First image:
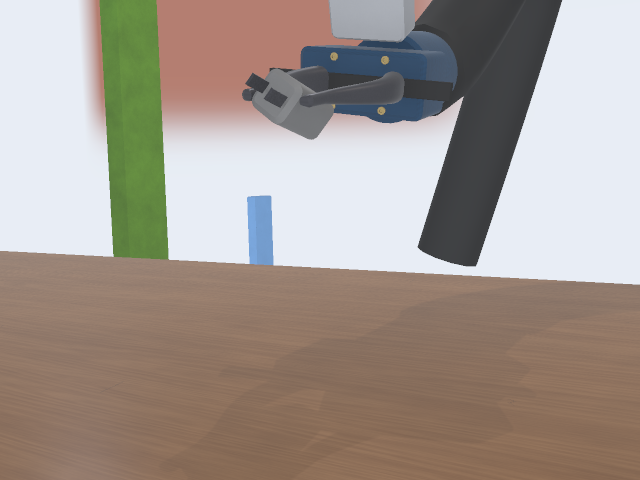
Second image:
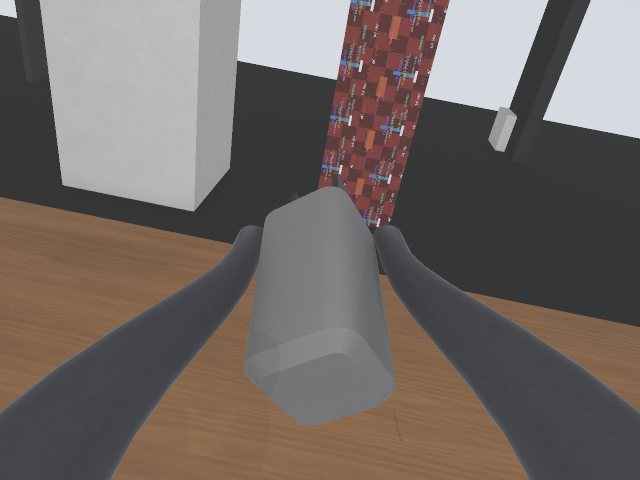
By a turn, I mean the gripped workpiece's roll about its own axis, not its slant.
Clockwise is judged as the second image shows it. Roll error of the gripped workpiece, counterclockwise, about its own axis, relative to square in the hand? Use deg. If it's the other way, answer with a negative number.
+28
